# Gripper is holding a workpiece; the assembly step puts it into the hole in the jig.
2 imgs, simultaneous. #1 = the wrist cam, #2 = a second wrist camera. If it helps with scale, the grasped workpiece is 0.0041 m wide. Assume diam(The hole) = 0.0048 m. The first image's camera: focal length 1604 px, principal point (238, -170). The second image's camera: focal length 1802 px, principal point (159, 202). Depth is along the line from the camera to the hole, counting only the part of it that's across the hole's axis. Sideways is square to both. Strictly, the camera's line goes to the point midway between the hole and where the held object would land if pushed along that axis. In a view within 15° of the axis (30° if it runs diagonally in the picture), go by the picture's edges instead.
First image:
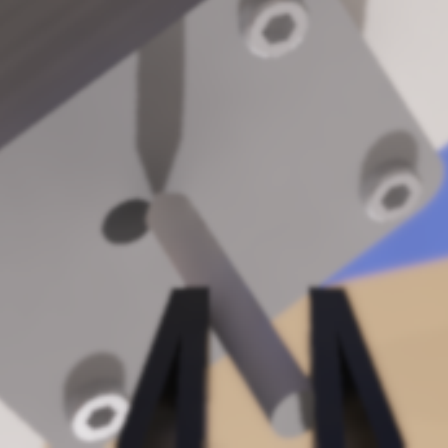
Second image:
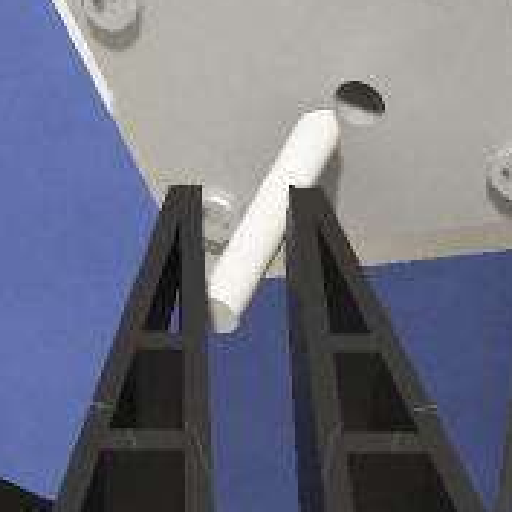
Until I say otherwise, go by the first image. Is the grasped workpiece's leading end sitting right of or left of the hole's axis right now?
right

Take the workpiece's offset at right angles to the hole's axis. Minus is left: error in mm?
3.2 mm

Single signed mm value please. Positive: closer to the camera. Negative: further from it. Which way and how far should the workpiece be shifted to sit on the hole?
-0.9

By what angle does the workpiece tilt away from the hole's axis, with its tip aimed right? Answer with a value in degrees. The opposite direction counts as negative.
-2

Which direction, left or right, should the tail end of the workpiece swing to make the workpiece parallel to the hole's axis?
left

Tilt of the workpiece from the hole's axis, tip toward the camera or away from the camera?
away

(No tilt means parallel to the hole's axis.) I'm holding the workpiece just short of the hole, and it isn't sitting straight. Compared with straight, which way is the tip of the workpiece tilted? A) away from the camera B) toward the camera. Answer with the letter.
A
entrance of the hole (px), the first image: (128, 221)
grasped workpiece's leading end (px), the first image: (159, 197)
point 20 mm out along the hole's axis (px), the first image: (220, 395)
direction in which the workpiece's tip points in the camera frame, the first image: [-0.40, -0.36, 0.84]
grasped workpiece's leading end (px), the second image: (328, 113)
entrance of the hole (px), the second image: (359, 103)
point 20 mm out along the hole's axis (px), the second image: (282, 232)
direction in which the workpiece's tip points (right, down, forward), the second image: [0.41, -0.64, 0.65]
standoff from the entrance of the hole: 0.02 cm
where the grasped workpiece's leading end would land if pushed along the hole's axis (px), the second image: (329, 112)
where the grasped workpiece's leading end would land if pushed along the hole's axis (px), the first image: (158, 196)

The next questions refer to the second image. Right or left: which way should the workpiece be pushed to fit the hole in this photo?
It should be pushed to the right.
